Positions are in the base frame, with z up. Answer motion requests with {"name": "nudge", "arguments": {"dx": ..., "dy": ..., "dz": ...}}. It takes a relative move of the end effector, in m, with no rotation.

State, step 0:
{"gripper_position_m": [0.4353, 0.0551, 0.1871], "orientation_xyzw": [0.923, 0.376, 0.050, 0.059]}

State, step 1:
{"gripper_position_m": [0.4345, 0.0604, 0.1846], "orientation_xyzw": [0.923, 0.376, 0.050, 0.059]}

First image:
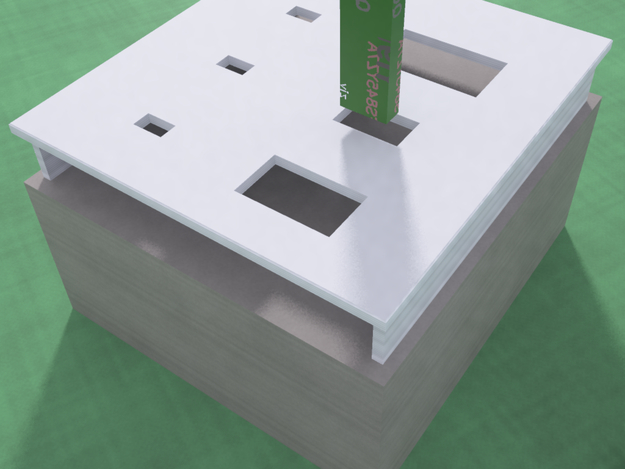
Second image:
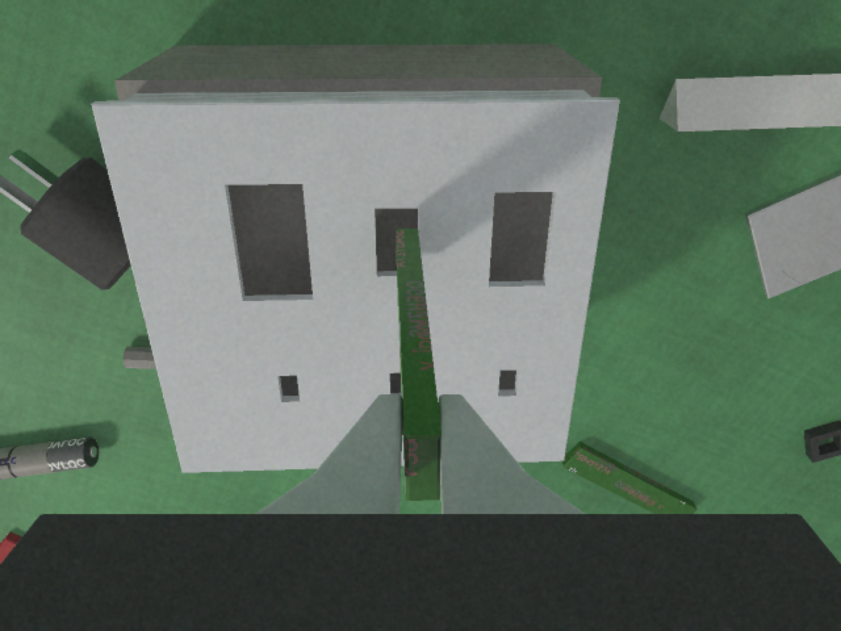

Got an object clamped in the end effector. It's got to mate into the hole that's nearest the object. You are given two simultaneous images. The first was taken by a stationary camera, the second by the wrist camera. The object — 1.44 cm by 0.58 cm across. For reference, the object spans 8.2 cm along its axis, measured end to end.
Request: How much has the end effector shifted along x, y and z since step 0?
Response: [-0.0008, 0.0053, -0.0025]
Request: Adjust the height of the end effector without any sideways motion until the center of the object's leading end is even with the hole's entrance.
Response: {"name": "nudge", "arguments": {"dx": 0.0000, "dy": 0.0000, "dz": -0.0047}}
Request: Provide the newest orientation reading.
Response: [0.923, 0.376, 0.050, 0.059]
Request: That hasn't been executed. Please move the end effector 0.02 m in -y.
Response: {"name": "nudge", "arguments": {"dx": 0.0000, "dy": -0.0200, "dz": 0.0000}}
